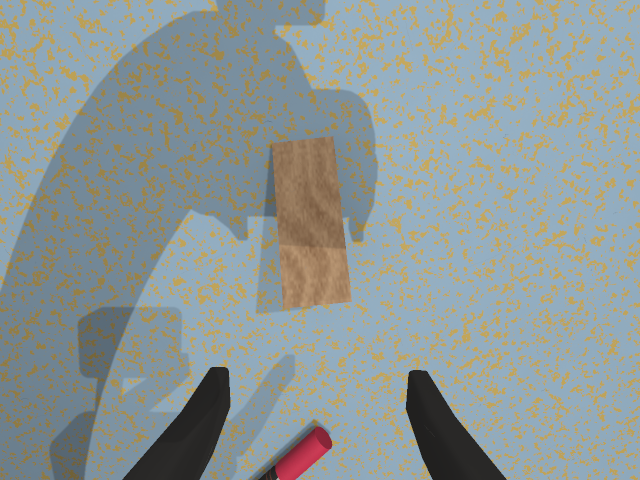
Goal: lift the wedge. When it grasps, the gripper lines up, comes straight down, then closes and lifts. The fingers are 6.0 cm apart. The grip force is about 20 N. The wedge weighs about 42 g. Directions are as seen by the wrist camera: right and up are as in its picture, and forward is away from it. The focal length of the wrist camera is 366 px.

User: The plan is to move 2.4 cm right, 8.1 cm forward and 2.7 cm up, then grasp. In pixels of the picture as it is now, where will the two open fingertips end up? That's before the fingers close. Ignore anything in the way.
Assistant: (308, 280) and (415, 282)

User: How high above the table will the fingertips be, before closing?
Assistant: 2.3 cm

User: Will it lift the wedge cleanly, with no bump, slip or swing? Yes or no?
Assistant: No
